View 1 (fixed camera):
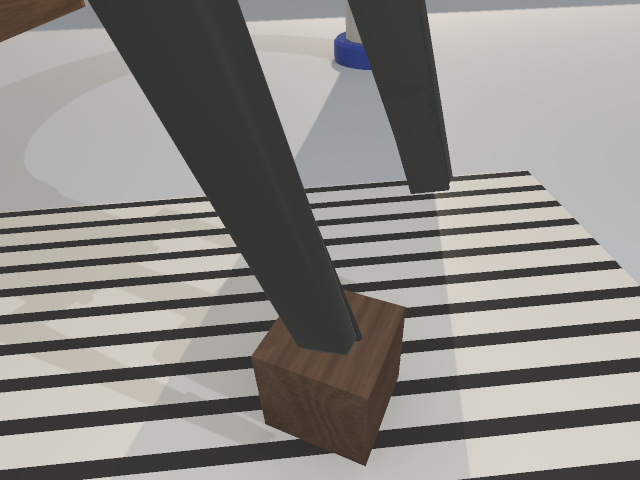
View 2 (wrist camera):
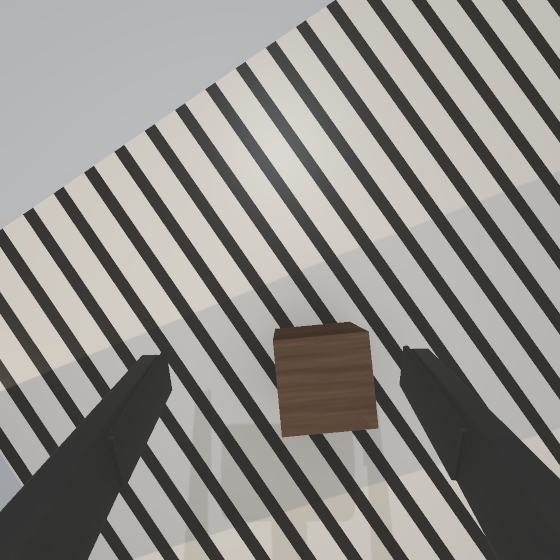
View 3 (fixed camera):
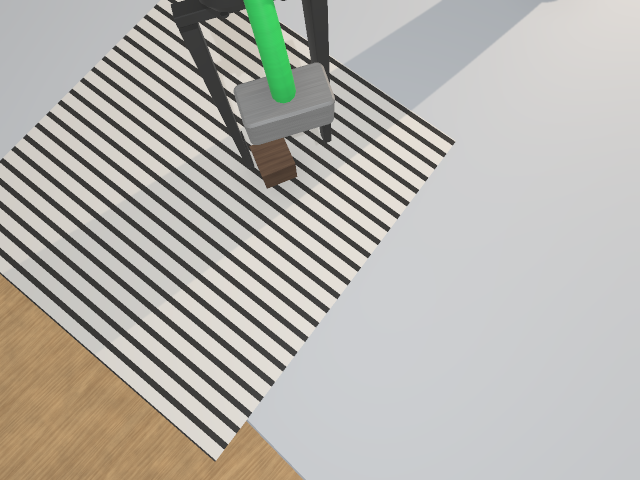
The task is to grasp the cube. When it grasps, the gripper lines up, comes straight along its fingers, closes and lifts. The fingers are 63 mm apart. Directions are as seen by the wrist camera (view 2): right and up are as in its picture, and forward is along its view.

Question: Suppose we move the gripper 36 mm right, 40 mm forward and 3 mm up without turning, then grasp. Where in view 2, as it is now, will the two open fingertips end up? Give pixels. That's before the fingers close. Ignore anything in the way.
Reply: (293, 335) and (455, 331)

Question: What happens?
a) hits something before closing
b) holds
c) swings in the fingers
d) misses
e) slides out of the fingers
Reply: a
